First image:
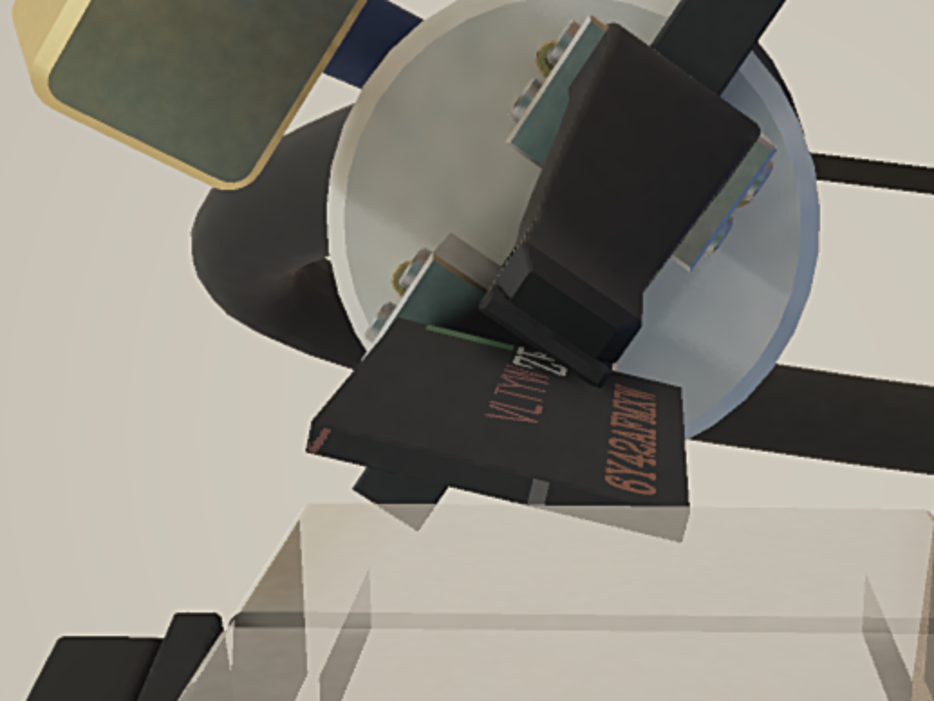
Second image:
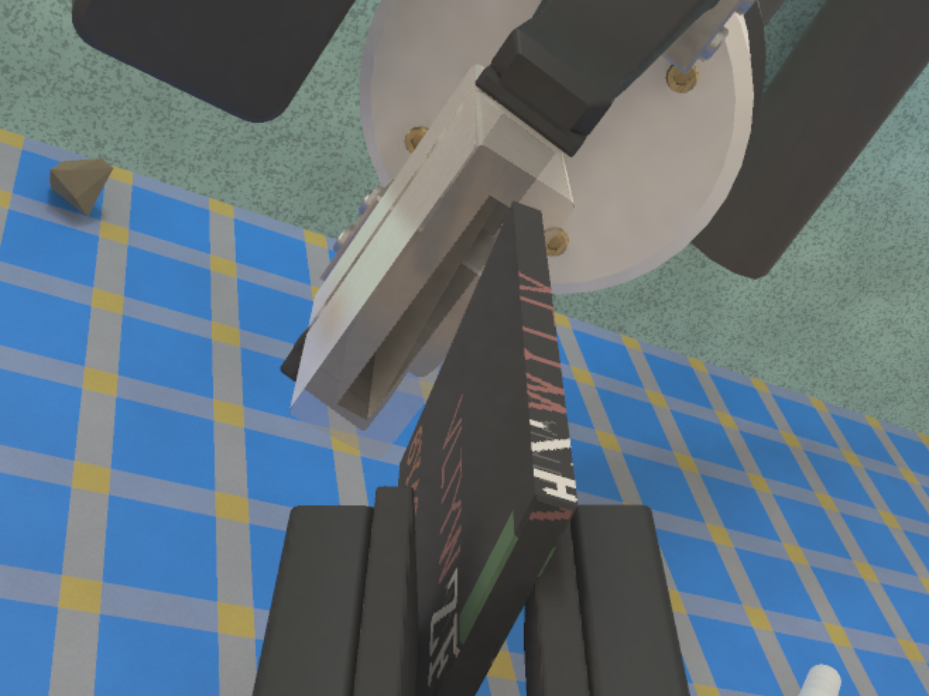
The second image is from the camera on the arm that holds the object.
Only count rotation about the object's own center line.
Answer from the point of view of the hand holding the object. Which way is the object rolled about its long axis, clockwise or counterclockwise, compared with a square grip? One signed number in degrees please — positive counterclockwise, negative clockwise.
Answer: -21
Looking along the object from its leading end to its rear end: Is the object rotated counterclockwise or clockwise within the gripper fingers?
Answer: counterclockwise
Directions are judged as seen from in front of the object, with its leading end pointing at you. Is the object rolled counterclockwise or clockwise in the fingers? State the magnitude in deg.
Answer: counterclockwise, 21°
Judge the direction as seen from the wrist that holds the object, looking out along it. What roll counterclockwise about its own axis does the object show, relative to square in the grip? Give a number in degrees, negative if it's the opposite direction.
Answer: -21
